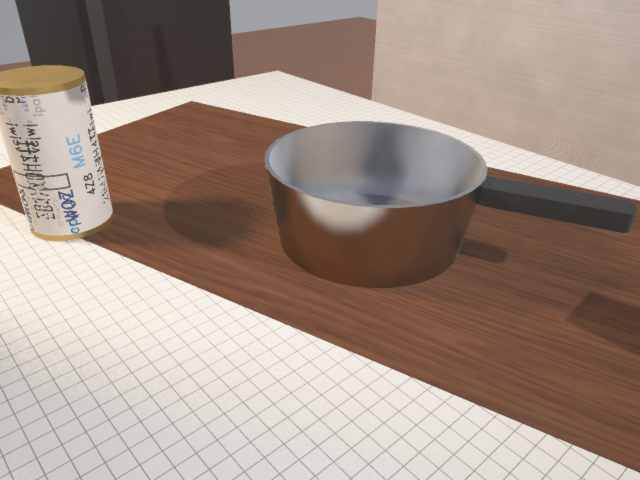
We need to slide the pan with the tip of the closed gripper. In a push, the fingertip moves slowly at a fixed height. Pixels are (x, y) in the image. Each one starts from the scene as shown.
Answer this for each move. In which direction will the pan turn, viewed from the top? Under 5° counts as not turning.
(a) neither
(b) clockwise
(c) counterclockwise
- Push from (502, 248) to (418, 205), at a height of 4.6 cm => a
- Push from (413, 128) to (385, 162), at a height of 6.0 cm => a
